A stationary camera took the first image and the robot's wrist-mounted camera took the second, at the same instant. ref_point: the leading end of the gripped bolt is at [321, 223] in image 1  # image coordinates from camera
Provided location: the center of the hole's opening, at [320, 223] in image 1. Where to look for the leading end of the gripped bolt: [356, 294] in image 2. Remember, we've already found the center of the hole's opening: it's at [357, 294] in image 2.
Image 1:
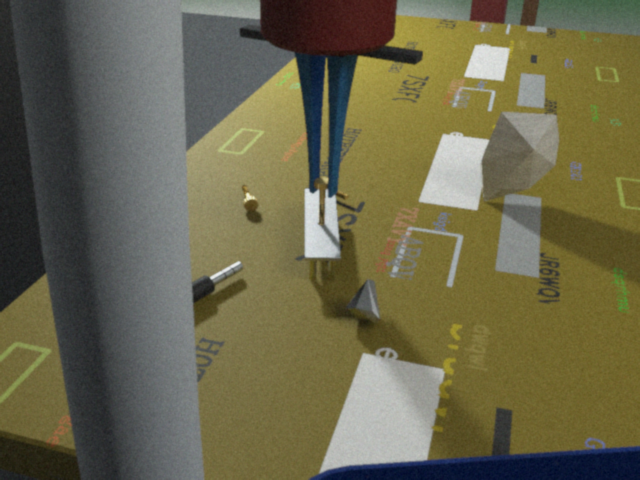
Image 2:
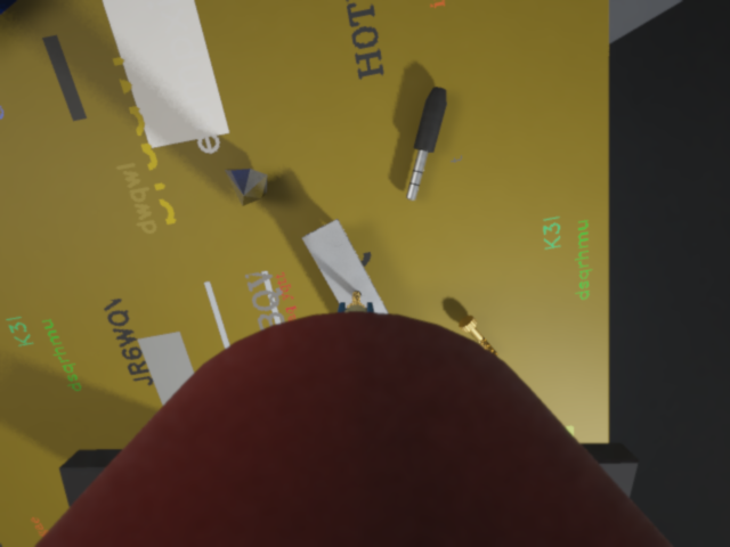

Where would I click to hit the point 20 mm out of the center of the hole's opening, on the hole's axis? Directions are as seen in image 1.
[321, 199]
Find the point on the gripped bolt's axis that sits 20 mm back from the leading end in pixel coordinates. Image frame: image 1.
[322, 199]
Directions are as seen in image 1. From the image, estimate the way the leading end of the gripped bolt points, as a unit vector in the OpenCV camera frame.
[-0.02, 0.86, 0.51]
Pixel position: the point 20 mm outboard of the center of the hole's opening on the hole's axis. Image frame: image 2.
[357, 305]
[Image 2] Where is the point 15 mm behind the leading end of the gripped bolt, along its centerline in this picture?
[356, 302]
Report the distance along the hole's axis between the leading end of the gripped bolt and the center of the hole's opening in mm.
0 mm
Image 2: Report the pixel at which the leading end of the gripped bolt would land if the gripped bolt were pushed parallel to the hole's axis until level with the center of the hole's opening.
[356, 294]
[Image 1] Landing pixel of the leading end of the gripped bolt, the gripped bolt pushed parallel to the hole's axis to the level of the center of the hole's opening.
[321, 223]
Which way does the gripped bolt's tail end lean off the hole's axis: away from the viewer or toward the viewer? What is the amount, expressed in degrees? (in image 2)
0°
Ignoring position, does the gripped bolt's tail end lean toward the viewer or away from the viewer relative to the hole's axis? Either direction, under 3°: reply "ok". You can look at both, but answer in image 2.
ok
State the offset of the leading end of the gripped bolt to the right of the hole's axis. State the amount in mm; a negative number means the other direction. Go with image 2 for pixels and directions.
-1
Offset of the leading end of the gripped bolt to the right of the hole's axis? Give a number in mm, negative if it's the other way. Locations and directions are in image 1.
1
